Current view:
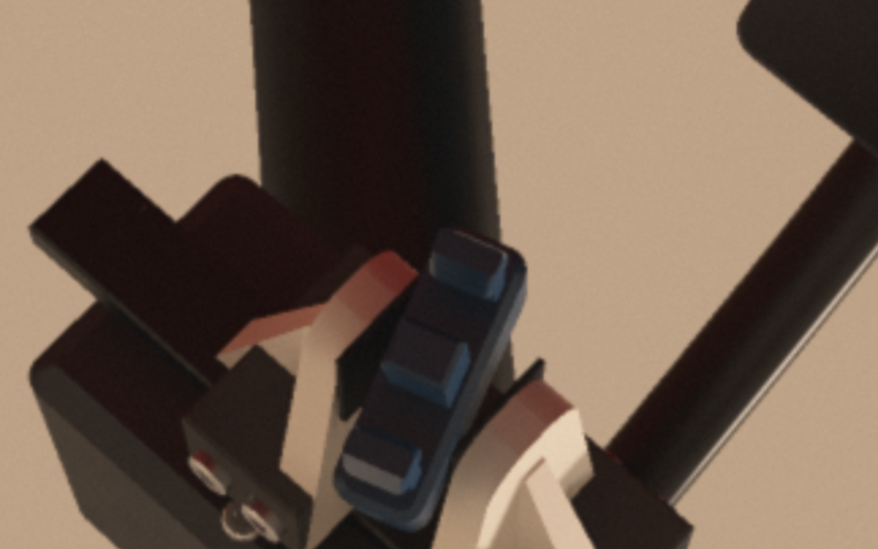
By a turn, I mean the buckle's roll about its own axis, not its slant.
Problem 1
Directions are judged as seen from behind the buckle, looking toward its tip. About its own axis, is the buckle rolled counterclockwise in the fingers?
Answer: no
